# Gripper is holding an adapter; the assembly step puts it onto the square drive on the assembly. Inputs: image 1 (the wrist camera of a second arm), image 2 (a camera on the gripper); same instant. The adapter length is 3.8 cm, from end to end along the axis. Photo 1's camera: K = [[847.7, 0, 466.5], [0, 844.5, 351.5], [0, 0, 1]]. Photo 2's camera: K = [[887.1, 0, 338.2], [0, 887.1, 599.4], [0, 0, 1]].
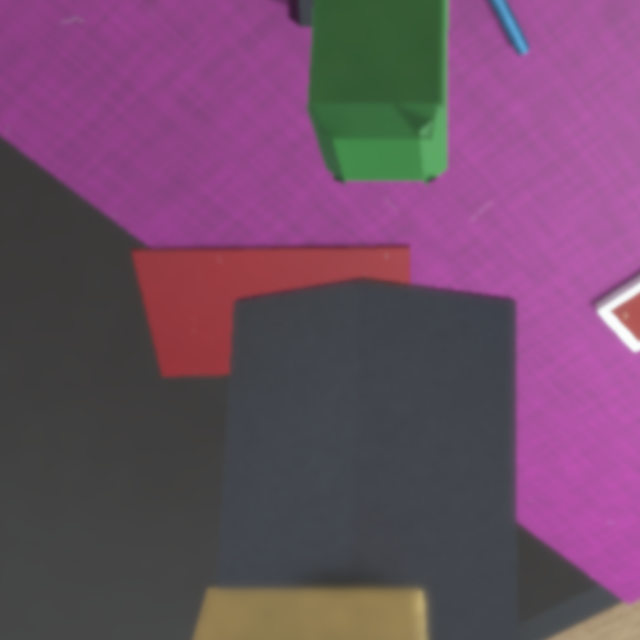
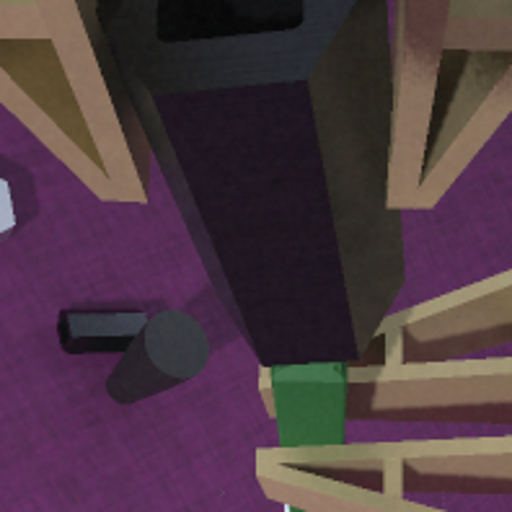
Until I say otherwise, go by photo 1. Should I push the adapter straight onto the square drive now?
Not yet. Tilt the adapter's rear end 7° nearer to the camera, pivoting on its leading end. Turn it 2° clockwise, as seen from its rear end. Move the adapter 1 mm to the left. Then guide it straight on.

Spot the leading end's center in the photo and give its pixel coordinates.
[384, 315]

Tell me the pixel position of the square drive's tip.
[380, 160]

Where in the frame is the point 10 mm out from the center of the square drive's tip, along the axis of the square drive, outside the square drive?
[376, 287]

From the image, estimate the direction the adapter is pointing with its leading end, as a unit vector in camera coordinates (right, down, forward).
[0.01, -0.98, 0.17]

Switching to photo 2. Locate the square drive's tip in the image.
[309, 339]

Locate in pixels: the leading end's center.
[310, 289]

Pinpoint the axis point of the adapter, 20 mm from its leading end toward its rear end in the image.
[277, 160]

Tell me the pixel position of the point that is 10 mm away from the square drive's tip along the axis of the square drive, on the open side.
[307, 294]

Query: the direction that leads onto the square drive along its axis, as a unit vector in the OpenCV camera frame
[-0.01, 0.21, 0.98]

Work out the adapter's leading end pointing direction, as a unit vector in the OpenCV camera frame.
[0.11, 0.22, 0.97]

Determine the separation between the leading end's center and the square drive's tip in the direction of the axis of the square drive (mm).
12

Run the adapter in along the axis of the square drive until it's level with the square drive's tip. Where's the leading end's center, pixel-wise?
[312, 344]

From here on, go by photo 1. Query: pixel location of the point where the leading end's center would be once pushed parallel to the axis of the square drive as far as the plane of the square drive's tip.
[389, 158]

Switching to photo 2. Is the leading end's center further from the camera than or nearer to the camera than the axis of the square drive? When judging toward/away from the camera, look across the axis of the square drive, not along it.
Nearer

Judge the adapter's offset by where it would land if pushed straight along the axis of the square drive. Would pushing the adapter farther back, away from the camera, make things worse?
No
